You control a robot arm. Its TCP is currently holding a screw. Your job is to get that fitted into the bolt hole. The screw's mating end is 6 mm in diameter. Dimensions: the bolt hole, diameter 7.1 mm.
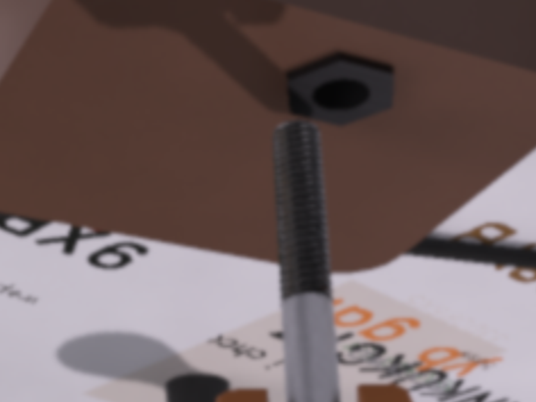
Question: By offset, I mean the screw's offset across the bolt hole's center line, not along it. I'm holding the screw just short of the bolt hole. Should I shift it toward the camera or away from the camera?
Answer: I should shift it toward the camera.
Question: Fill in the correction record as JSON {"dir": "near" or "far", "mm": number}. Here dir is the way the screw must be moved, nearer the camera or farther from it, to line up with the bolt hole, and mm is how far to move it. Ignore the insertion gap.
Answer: {"dir": "near", "mm": 4.3}
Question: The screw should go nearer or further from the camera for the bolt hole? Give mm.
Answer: Nearer, 4.3 mm.
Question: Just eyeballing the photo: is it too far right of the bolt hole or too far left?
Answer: It's too far left.
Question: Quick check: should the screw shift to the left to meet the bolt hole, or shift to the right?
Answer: It should shift to the right.
